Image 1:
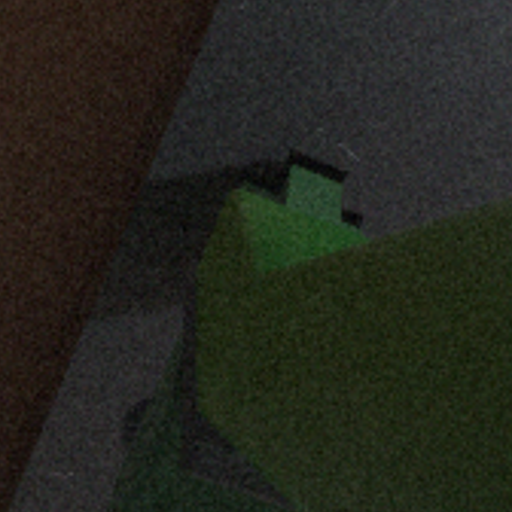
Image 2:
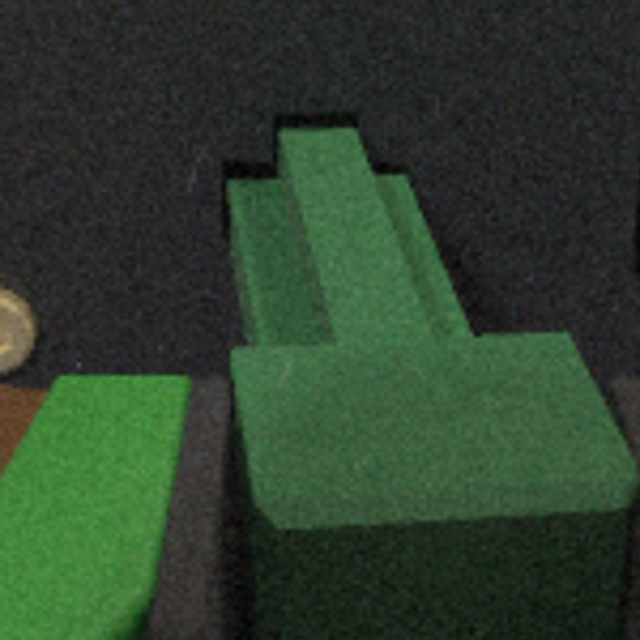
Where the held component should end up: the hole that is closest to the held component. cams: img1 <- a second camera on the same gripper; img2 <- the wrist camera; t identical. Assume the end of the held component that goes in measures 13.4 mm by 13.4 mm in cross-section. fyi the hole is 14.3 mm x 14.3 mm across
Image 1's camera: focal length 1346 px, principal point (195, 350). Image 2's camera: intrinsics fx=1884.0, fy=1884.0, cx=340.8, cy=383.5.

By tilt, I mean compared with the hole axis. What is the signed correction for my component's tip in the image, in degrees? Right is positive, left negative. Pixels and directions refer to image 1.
-8°
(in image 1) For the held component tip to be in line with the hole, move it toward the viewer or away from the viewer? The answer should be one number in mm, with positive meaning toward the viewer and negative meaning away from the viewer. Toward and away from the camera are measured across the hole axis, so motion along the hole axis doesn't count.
0.2
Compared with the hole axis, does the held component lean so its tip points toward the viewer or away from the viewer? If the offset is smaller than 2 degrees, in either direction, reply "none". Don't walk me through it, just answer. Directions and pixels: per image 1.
toward
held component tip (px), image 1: (292, 228)
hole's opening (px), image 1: (292, 220)
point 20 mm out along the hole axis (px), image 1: (305, 285)
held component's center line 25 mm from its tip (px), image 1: (277, 337)
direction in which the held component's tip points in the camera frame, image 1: [0.12, -0.48, 0.87]
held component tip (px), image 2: (317, 212)
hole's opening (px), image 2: (314, 203)
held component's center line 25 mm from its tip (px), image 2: (360, 362)
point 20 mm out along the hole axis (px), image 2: (310, 295)
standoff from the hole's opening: 2.3 mm
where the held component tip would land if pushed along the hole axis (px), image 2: (317, 203)
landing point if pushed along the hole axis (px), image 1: (290, 221)
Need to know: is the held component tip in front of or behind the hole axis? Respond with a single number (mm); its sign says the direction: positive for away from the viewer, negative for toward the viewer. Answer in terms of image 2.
0.0
